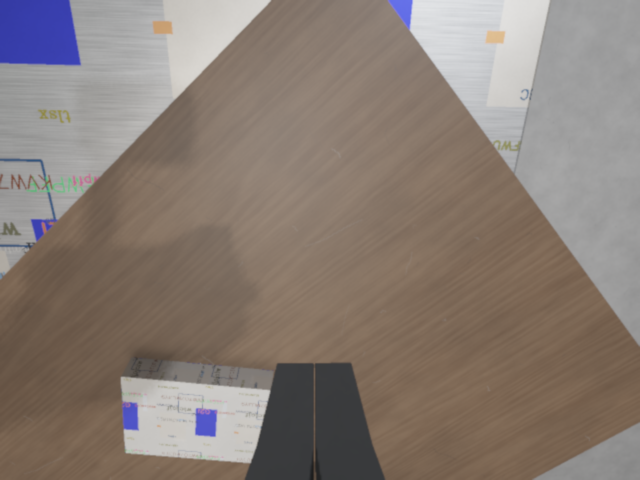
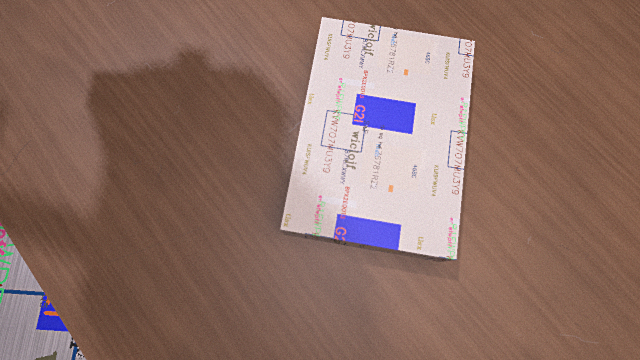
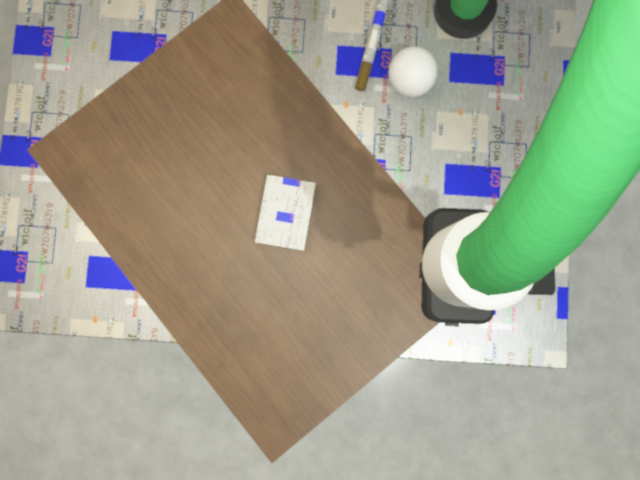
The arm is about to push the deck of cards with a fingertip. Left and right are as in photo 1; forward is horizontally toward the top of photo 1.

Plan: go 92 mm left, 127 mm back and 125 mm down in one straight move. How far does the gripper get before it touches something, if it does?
All the way
